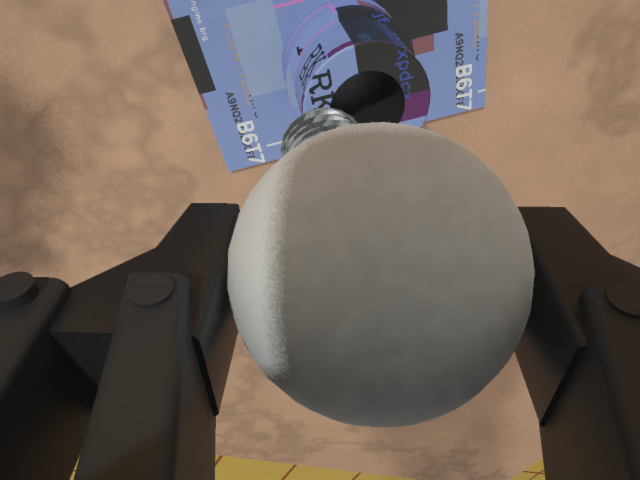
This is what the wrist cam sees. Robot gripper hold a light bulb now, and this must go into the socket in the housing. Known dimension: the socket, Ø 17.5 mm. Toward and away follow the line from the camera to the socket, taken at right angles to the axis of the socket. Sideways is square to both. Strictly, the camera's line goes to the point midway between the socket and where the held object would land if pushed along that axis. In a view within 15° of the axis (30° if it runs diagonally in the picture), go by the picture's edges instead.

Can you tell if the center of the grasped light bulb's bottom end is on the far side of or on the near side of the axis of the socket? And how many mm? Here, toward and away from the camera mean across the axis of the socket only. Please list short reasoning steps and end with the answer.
Leading end at [321, 146], socket at [367, 109]
Gap along the axis ≈ 16.3 mm
Pushed straight in, it lands at [310, 111]
Its miss has a component of 21.2 px to the near side
Scale that way ≈ 4.06 px/mm
Offset = 21.2 / 4.06 = 5.2 mm
=> Near side, 5.2 mm
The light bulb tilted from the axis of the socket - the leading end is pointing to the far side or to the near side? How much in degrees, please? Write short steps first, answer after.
Leading end at [321, 146]
50 mm back along its center line: [399, 330]
If it were straight, that would be at [384, 350]
The difference has a component of 12.7 px to the near side
At about 5.22 px/mm, that's 12.7 / 5.22 = 2.4 mm
Its tail end leans asin(2.4 / 50) = 3° that way, so its leading end points to the far side
=> Far side, 3°
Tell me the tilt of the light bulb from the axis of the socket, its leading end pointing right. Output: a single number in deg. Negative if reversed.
-3
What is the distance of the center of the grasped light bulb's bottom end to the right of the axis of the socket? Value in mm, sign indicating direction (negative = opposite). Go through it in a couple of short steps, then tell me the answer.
Leading end at [321, 146], socket at [367, 109]
Gap along the axis ≈ 16.3 mm
Pushed straight in, it lands at [310, 111]
Its miss has a component of 53.4 px left
Scale that way ≈ 4.48 px/mm
Offset = 53.4 / 4.48 = 11.9 mm
=> -11.9
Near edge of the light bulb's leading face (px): [306, 113]
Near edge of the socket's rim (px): [354, 74]
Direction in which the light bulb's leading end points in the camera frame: [-0.17, -0.58, 0.80]
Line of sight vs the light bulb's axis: 27°
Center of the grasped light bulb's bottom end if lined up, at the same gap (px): [385, 143]
